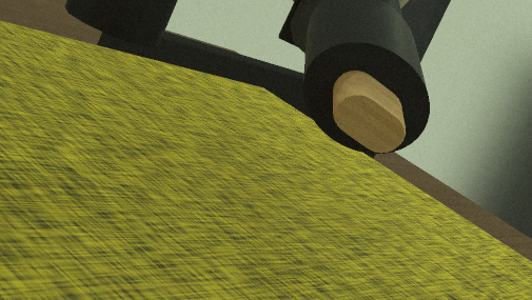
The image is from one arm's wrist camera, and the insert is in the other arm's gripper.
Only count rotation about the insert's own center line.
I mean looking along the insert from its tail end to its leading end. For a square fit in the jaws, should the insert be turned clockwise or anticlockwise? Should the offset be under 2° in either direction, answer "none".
clockwise
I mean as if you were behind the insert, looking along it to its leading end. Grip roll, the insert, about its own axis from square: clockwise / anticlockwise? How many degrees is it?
anticlockwise, 13°
